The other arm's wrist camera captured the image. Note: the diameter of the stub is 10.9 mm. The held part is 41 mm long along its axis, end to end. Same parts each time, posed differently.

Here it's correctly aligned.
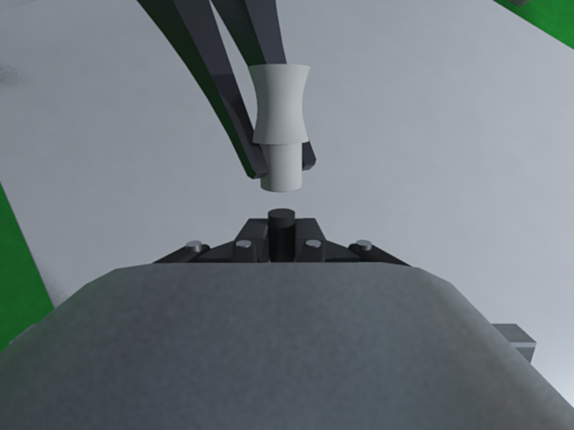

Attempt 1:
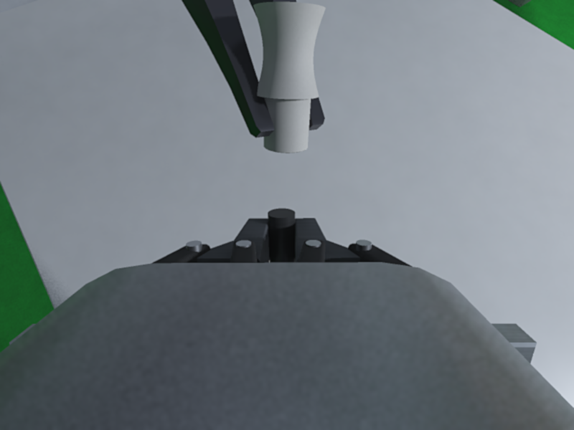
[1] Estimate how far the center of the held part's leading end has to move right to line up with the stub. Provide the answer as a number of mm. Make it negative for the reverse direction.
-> -1.9

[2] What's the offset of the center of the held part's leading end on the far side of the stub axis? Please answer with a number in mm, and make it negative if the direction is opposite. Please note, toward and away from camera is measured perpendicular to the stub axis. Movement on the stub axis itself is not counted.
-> -2.5

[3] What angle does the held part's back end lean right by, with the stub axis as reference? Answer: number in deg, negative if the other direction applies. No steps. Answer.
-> 2
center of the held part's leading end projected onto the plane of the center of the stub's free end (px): (286, 215)
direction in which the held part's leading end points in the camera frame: [-0.03, 0.88, 0.48]

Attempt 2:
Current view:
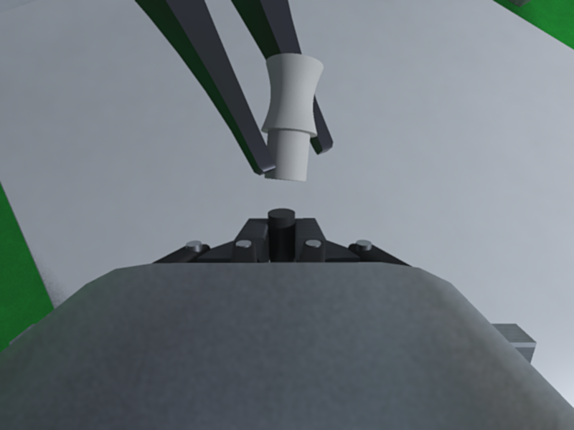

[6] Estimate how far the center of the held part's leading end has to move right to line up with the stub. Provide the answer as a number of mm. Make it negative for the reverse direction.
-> -1.6

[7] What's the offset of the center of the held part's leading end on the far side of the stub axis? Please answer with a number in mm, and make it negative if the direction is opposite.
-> -1.1

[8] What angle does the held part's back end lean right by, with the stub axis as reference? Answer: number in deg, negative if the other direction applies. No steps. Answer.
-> 6
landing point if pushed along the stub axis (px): (285, 213)
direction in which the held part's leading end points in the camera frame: [-0.08, 0.99, 0.12]

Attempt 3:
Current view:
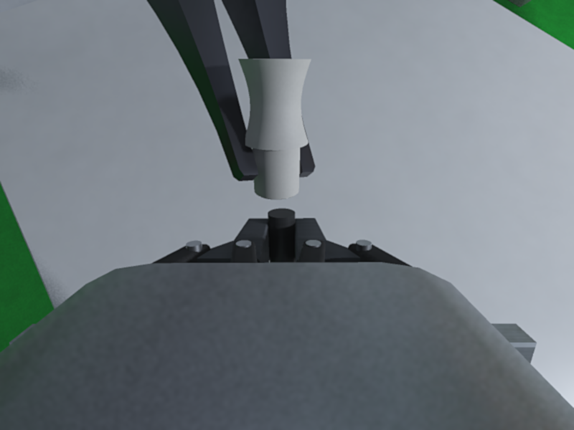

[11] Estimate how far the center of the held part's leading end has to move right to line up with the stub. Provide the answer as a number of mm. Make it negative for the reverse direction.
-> 1.6

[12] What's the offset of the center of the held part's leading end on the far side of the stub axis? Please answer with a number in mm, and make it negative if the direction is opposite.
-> -9.4

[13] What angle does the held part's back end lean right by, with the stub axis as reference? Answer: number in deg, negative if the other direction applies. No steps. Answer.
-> 1
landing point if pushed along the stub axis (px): (277, 221)
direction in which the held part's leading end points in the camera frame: [0.00, 0.88, 0.47]

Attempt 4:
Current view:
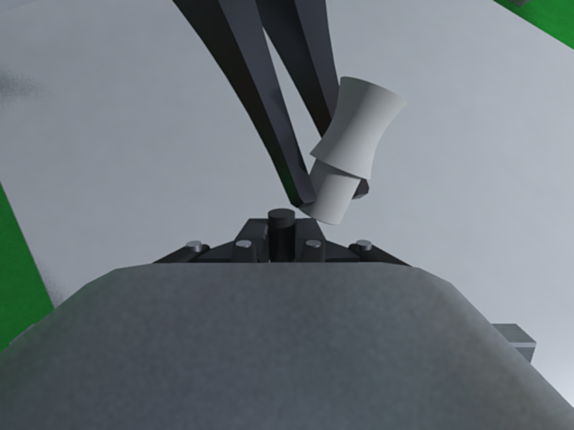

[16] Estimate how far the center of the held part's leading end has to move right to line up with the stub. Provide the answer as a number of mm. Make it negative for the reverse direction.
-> -13.1

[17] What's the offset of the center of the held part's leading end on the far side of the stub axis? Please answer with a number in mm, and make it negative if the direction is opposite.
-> -16.5

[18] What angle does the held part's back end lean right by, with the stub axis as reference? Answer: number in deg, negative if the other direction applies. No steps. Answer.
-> 22
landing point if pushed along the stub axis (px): (317, 230)
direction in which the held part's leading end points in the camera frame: [-0.37, 0.89, 0.28]

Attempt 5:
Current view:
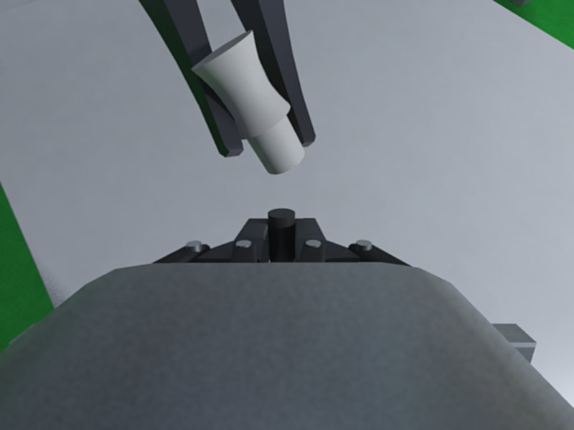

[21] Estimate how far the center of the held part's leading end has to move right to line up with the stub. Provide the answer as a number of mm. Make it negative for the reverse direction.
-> -1.9

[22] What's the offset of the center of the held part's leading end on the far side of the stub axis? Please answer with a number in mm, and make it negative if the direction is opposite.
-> -0.6

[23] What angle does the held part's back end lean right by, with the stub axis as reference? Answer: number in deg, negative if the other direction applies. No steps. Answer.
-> -27
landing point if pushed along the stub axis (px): (286, 213)
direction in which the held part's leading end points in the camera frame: [0.45, 0.68, 0.58]

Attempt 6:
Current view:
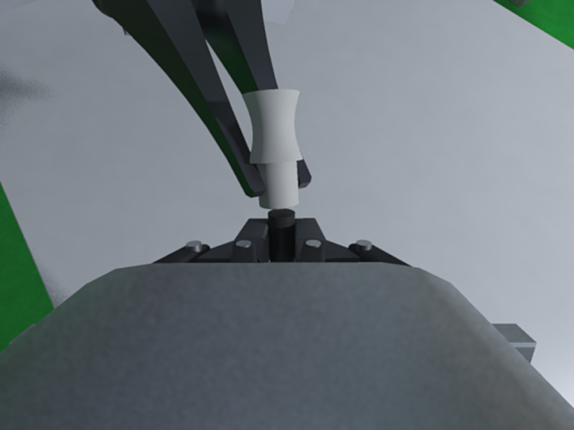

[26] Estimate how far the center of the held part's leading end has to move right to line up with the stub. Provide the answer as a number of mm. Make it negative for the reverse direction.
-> 0.9

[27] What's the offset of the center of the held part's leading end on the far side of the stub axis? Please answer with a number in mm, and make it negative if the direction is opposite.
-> 1.3

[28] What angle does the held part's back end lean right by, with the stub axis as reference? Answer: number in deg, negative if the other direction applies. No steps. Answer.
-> -3
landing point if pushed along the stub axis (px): (279, 211)
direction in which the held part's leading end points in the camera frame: [0.07, 0.96, 0.26]

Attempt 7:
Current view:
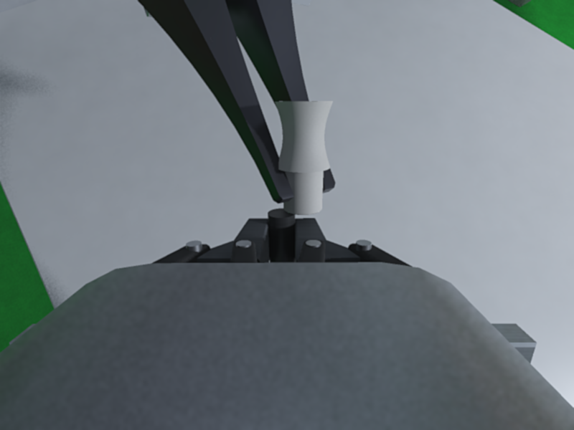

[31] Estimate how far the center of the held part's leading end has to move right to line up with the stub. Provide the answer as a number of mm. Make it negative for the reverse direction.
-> -8.5

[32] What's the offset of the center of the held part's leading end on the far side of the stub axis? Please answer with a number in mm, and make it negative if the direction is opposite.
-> 4.5

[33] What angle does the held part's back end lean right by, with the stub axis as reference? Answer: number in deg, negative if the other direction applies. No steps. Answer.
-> 0
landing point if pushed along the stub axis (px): (302, 208)
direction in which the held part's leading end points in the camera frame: [0.01, 0.93, 0.36]
